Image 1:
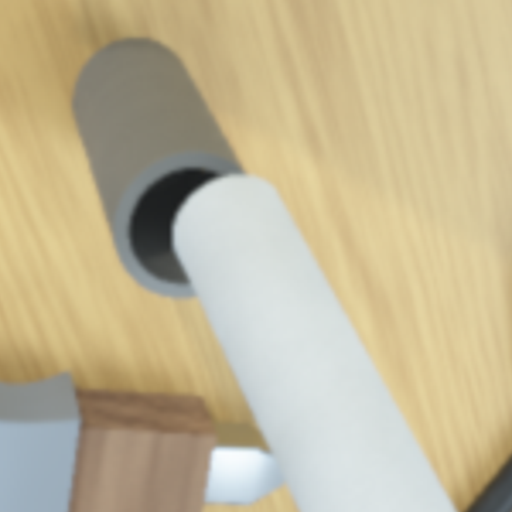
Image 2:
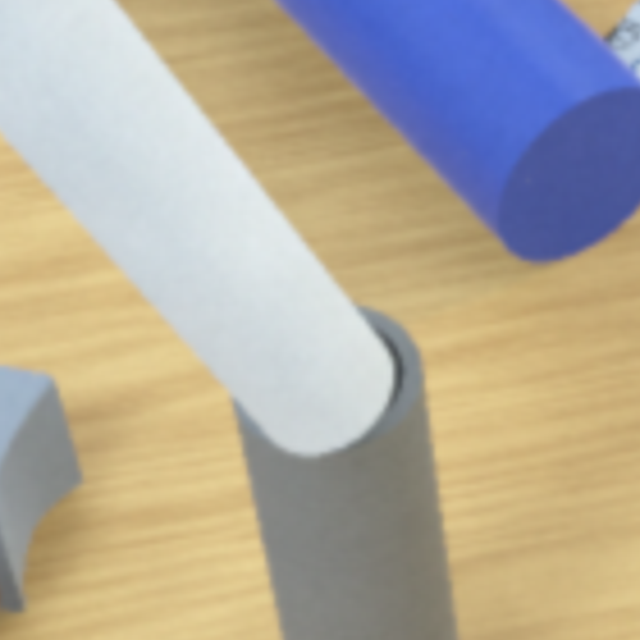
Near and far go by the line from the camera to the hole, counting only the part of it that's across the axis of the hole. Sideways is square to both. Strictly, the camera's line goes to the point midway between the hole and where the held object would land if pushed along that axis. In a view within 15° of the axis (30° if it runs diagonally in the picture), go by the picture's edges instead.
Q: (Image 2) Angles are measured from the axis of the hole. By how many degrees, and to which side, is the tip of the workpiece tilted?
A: 19° to the right
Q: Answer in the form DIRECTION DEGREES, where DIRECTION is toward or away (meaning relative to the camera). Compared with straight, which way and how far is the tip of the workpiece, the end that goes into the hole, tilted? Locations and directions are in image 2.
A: away 4
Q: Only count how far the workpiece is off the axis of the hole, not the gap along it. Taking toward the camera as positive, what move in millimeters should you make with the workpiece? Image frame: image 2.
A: -4.1 mm
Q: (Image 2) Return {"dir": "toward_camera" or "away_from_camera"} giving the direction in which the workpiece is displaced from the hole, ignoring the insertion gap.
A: {"dir": "toward_camera"}
